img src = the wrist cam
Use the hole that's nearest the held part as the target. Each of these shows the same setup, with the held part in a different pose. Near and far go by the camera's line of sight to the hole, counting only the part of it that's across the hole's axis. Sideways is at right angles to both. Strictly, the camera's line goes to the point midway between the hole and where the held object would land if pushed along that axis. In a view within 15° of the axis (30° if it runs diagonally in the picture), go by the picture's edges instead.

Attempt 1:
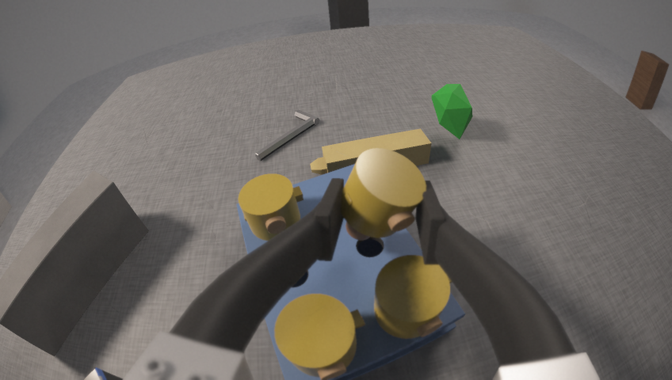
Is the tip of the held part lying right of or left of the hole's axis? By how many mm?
5.0 mm left

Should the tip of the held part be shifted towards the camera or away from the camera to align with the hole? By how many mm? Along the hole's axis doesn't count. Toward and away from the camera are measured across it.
0.6 mm towards

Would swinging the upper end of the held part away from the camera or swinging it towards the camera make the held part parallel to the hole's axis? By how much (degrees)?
3° away

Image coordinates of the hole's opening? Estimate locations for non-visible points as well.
(370, 245)

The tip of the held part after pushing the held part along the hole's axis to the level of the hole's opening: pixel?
(359, 244)

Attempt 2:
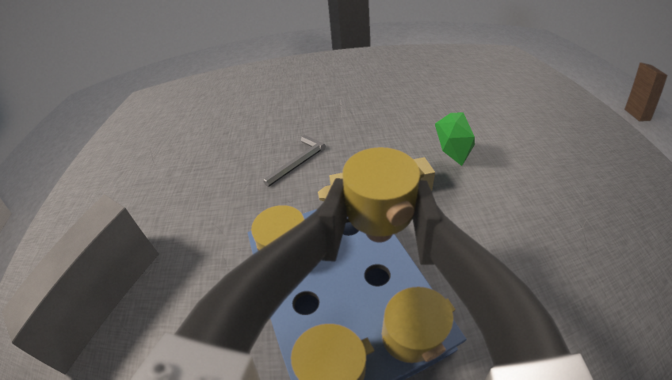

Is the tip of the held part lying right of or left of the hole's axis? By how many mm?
0.0 mm

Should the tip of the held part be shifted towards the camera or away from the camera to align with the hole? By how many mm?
5.8 mm towards

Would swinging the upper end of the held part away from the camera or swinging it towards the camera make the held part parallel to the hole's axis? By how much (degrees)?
3° away

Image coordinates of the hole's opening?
(377, 275)

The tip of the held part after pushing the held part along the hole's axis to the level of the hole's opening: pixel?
(377, 265)

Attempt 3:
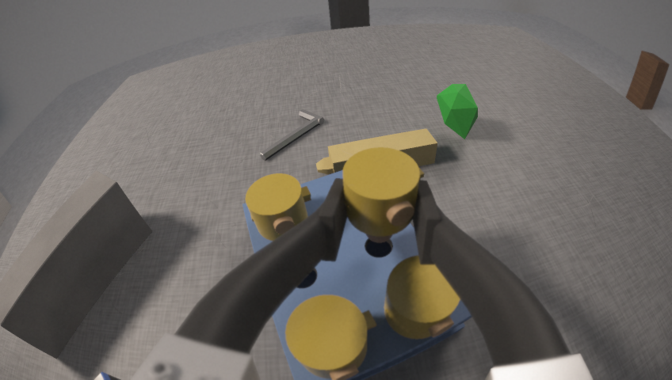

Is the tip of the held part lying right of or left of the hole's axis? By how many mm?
0.0 mm

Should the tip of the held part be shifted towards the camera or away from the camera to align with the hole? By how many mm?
0.0 mm

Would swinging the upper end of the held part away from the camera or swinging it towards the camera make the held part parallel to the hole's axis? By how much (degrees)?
0°

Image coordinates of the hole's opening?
(378, 245)

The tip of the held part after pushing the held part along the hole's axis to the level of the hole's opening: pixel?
(378, 245)

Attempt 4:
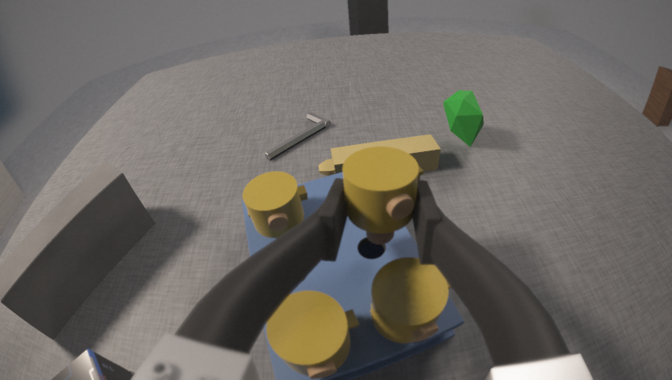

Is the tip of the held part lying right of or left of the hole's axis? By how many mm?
3.7 mm right

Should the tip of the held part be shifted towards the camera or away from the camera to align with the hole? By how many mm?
0.9 mm away

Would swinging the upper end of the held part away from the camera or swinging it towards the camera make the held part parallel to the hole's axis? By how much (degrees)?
4° towards

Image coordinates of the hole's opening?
(371, 247)

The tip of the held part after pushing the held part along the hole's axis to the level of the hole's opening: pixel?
(379, 249)

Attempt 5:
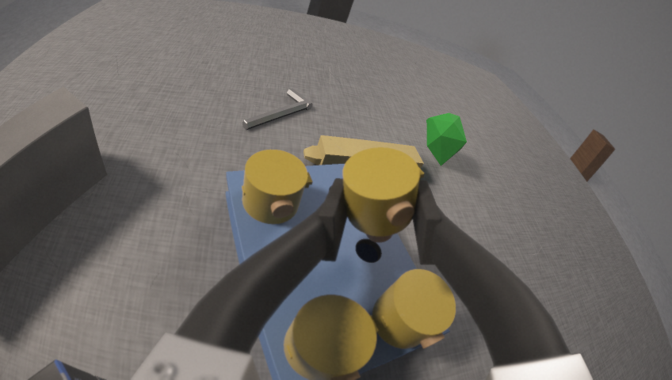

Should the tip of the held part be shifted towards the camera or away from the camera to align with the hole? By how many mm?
2.0 mm towards

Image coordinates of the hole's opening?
(368, 250)

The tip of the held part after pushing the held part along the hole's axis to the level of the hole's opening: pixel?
(368, 246)

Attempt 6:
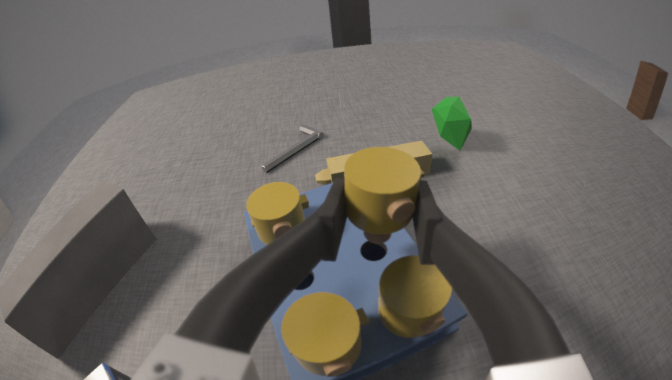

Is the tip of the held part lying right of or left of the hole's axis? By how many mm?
1.7 mm right

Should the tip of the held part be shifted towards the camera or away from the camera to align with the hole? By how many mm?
3.5 mm away

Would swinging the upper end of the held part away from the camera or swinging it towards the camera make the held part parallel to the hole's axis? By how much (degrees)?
0°

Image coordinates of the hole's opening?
(373, 250)

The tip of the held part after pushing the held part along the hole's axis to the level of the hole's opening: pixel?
(377, 255)

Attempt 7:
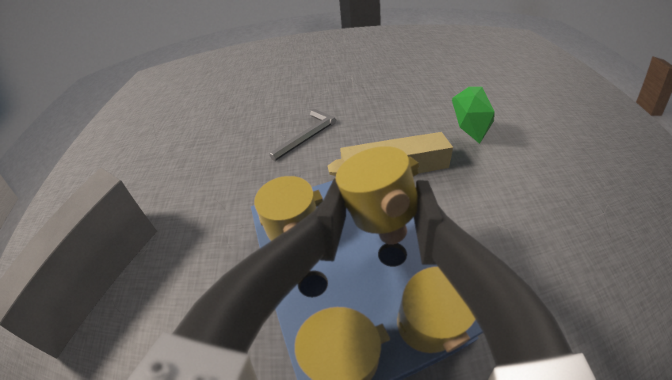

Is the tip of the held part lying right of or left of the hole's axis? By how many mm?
0.5 mm left

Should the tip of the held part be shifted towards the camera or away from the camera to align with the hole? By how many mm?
4.1 mm towards

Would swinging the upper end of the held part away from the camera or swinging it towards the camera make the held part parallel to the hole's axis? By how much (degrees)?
5° towards

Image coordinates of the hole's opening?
(392, 254)

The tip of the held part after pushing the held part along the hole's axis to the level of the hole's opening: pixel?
(392, 246)

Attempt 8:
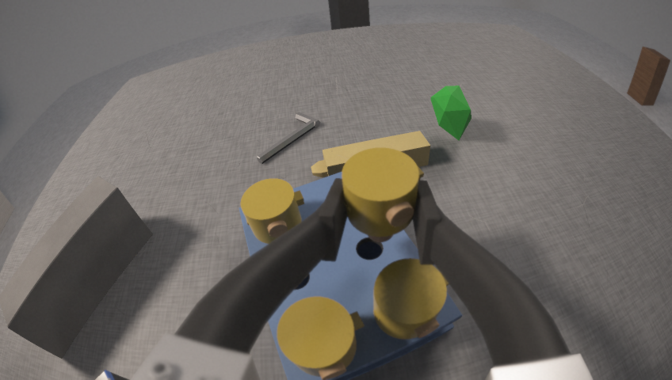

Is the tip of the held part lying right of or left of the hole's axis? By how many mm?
5.0 mm right

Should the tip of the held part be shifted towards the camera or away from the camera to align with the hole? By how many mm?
0.9 mm away

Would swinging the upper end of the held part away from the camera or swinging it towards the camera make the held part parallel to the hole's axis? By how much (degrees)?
1° away

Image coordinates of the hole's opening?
(369, 248)

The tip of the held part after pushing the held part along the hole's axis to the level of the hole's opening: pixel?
(379, 249)
